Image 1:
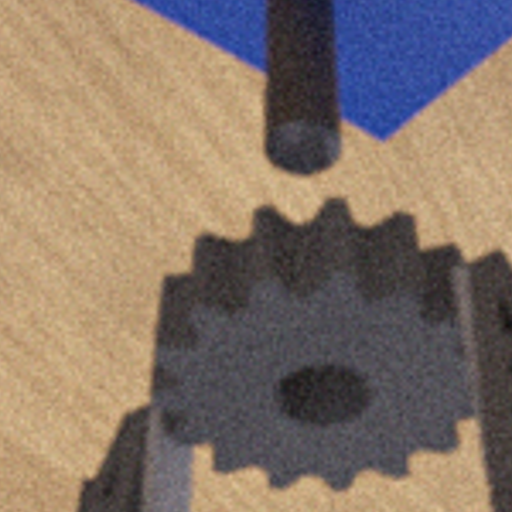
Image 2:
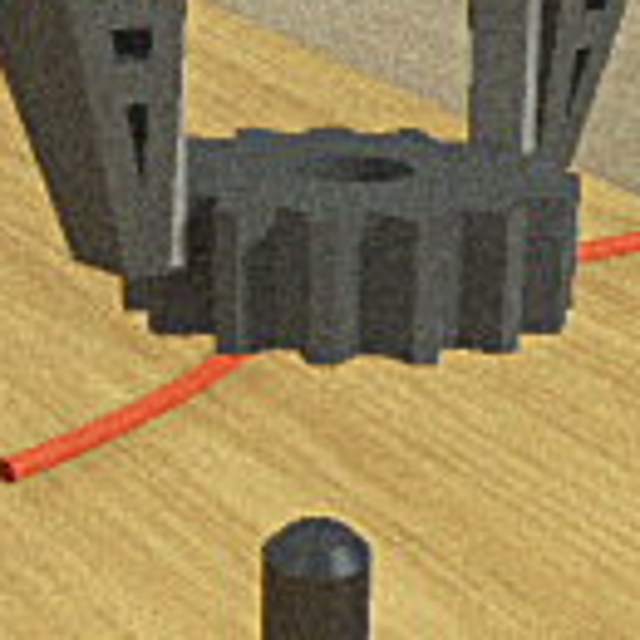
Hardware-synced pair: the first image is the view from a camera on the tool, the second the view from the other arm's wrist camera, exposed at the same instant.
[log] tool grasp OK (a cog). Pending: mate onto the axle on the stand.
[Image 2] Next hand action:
Swing the cog's back end 7° nearer to the camera, pivoting on its leading end. Move the cog 2.1 mm to the left and 2.0 mm further from the camera. Then guide it straight on.
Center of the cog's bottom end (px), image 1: (319,320)
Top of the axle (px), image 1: (303,159)
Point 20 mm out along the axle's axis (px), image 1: (306,269)
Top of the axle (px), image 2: (318,533)
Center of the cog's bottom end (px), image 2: (348,301)
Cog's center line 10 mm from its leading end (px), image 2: (350,197)
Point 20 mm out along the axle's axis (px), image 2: (324,355)
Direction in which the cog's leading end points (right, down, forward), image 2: [-0.04, 0.91, 0.42]
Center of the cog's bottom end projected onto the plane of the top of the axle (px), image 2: (338,544)
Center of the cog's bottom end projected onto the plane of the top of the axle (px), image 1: (314,170)
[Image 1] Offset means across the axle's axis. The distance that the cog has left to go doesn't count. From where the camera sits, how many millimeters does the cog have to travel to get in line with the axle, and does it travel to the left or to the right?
1.6 mm, to the left
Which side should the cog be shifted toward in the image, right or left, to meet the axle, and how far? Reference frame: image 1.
Left, 1.6 mm
